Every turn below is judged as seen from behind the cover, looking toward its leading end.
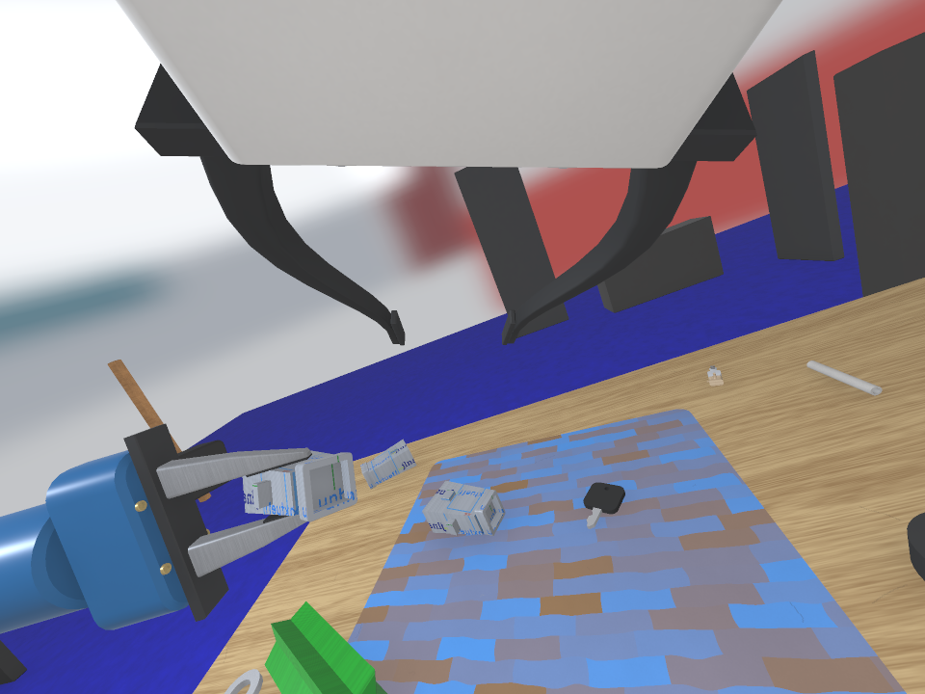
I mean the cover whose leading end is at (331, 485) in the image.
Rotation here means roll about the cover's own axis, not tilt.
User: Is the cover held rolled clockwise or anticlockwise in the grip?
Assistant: anticlockwise
